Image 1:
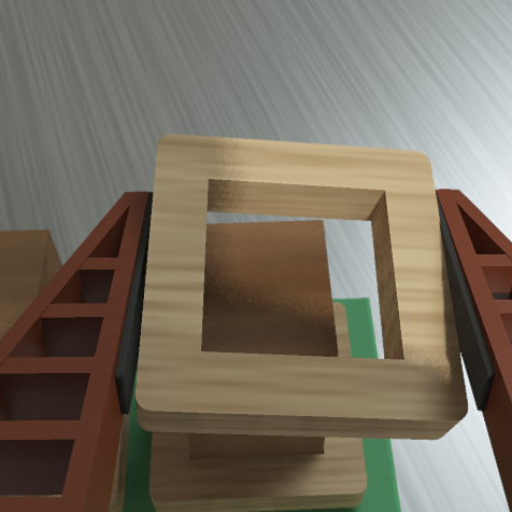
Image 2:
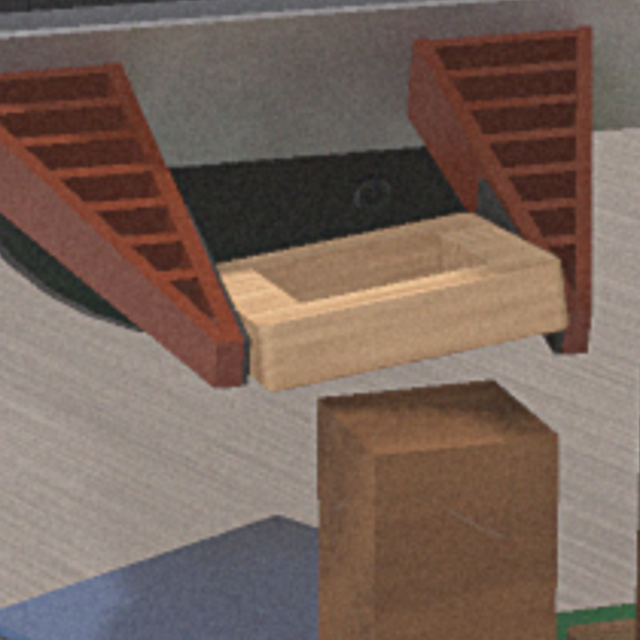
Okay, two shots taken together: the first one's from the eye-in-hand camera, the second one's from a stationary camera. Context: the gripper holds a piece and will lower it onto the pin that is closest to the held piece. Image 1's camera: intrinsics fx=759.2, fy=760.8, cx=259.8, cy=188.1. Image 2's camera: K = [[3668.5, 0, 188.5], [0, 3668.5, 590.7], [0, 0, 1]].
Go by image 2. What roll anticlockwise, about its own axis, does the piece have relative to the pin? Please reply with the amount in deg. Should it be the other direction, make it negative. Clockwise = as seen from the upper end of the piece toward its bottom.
-2
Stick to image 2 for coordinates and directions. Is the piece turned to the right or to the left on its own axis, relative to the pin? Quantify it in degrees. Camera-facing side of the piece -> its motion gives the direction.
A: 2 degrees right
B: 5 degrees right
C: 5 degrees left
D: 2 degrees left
D
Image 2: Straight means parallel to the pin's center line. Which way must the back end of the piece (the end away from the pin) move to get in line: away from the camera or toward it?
Toward it
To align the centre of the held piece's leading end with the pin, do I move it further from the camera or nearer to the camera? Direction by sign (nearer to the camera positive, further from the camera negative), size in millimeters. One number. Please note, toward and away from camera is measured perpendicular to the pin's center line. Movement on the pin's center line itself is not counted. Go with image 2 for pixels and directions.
4.9
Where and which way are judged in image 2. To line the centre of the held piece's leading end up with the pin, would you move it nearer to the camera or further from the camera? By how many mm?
4.9 mm nearer
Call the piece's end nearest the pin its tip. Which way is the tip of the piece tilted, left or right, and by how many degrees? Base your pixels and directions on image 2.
Right, 8 degrees
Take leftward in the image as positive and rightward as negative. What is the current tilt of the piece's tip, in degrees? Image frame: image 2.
-8°
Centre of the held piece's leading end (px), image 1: [290, 292]
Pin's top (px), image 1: [252, 285]
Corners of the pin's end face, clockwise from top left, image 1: [176, 224], [323, 219], [338, 354], [170, 360]
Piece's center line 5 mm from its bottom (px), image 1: [297, 274]
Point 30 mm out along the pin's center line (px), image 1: [248, 141]
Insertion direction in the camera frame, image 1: [0.01, 0.63, 0.78]
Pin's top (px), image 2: [436, 416]
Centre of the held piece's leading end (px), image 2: [378, 330]
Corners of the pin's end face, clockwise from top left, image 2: [317, 397], [493, 379], [559, 435], [375, 455]
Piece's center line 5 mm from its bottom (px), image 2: [372, 289]
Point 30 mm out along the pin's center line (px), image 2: [437, 166]
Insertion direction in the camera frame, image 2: [0.02, 0.93, 0.36]
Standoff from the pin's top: 8.9 mm
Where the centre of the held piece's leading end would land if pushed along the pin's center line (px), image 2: [378, 403]
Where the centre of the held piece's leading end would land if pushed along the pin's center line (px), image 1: [289, 327]
